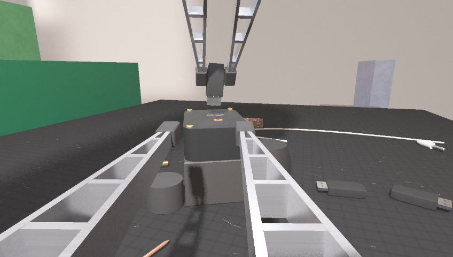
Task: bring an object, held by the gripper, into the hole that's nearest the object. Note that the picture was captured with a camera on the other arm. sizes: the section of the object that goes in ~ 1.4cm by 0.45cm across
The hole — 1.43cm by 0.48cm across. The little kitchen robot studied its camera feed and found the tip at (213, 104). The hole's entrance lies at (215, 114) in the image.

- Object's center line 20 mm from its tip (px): (214, 84)
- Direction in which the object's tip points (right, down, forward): [-0.08, 0.97, 0.23]
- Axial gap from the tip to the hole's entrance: 10.3 mm
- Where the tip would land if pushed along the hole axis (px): (213, 114)
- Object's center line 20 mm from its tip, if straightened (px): (213, 84)
